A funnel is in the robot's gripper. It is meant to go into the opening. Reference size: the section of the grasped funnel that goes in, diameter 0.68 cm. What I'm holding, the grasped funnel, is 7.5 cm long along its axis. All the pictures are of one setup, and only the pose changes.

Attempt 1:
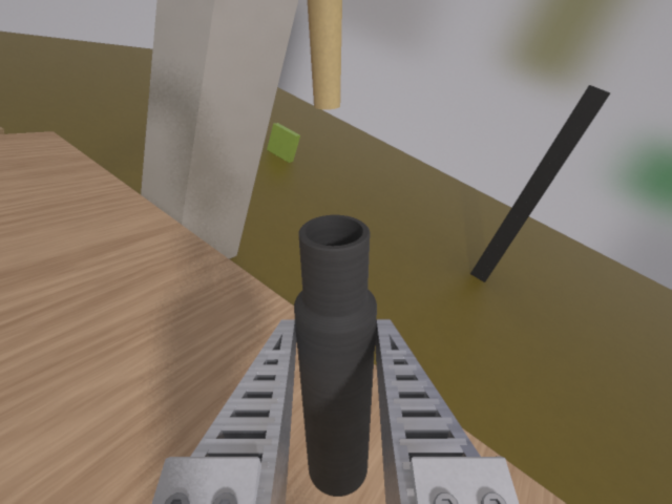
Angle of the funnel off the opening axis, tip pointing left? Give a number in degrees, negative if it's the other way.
0

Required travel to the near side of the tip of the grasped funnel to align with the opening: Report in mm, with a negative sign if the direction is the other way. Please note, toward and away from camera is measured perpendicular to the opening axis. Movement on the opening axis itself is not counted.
1
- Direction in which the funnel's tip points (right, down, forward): [0.01, 0.84, 0.55]

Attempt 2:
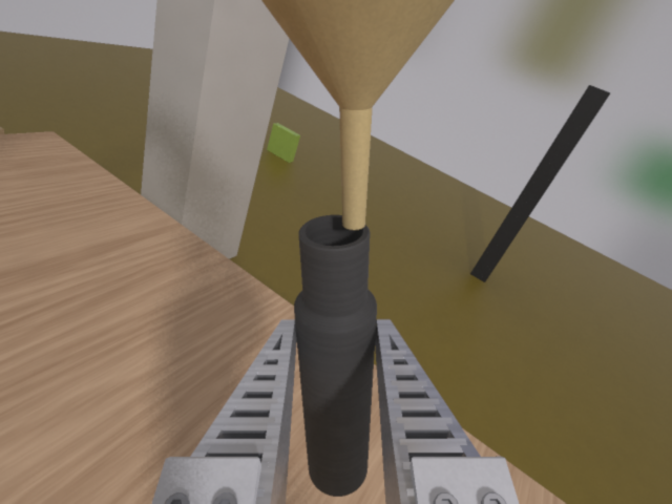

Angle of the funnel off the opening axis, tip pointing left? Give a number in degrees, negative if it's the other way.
0

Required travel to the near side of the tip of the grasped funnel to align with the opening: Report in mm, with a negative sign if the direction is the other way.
0
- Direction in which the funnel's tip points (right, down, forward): [0.01, 0.84, 0.54]

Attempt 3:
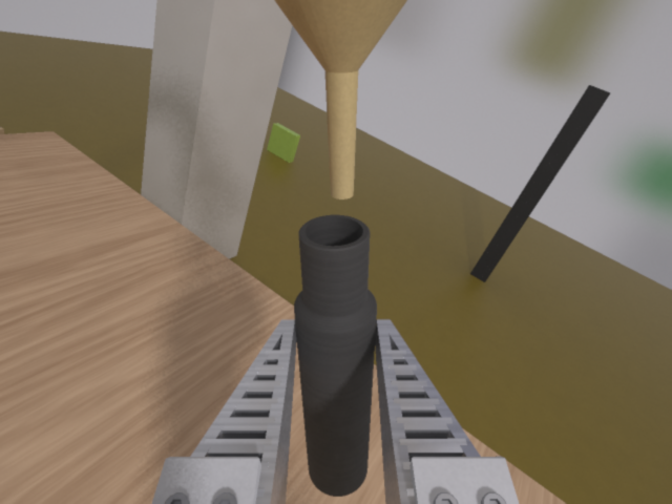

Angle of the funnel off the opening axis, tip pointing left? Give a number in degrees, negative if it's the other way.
0

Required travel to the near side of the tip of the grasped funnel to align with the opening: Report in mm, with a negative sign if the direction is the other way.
3
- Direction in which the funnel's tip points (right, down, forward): [0.01, 0.84, 0.55]

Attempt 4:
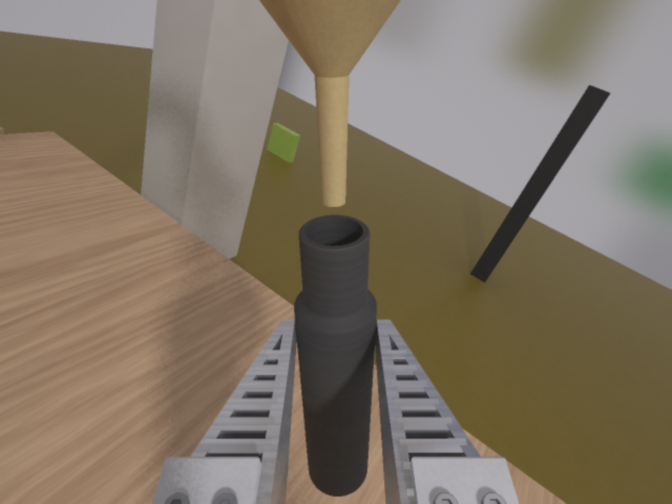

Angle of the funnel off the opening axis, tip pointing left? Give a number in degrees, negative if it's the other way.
0

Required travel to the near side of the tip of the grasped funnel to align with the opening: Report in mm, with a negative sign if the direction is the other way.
0
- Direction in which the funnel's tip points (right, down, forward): [0.01, 0.84, 0.55]

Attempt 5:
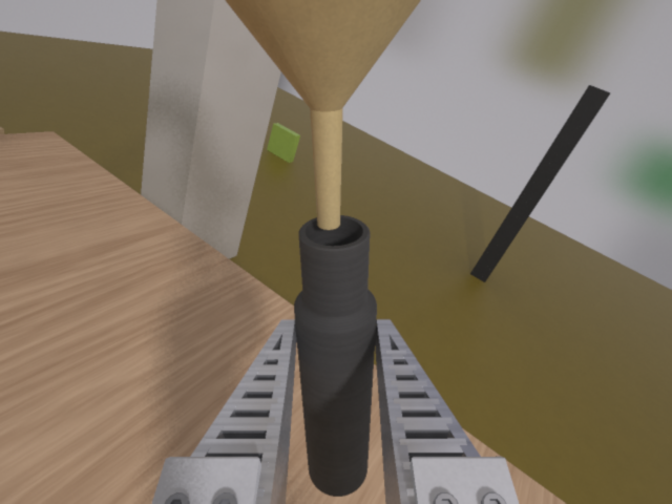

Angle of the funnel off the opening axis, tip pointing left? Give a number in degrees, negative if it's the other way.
0

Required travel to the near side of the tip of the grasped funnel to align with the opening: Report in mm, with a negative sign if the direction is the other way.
1
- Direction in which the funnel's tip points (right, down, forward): [0.01, 0.84, 0.55]

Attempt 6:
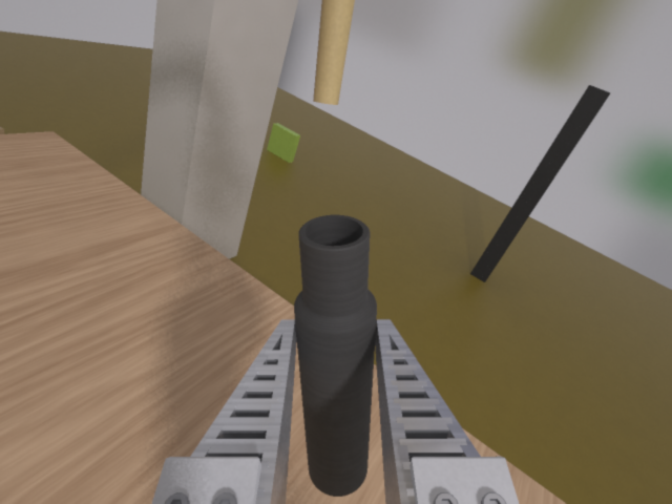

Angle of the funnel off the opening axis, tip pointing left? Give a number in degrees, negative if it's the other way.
9

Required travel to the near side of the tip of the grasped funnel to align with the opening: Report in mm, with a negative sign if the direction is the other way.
5
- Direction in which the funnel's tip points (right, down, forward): [-0.14, 0.90, 0.40]

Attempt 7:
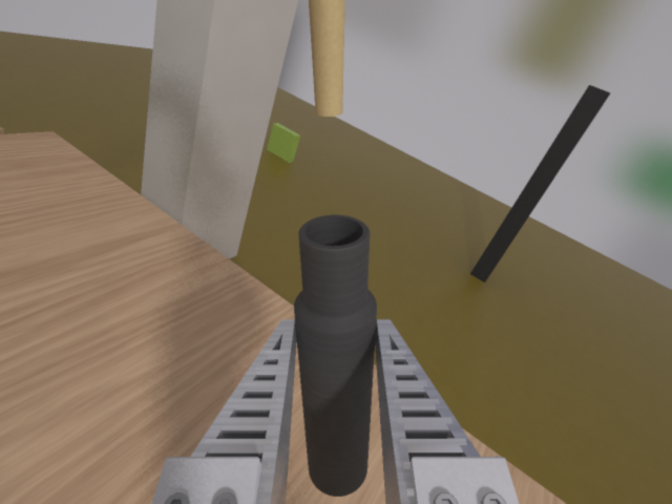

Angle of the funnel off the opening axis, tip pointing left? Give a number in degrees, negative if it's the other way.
0

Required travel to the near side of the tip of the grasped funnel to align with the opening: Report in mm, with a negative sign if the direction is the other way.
-2
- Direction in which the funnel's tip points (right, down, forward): [0.01, 0.84, 0.55]

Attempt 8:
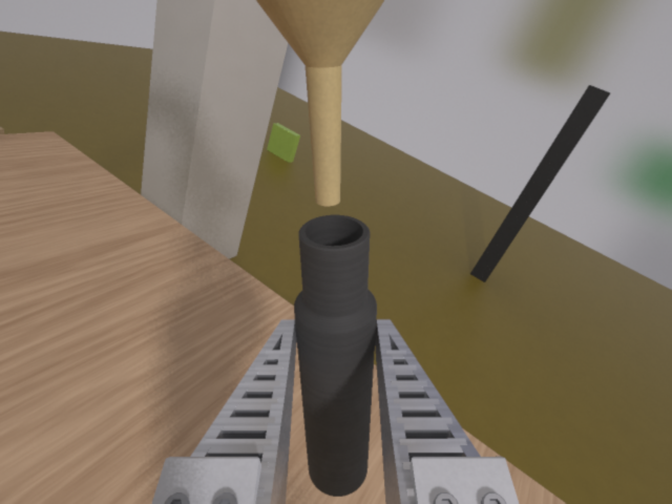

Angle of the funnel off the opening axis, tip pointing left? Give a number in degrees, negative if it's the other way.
0

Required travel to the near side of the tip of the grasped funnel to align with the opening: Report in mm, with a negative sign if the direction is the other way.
-4
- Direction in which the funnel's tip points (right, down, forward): [0.02, 0.84, 0.54]
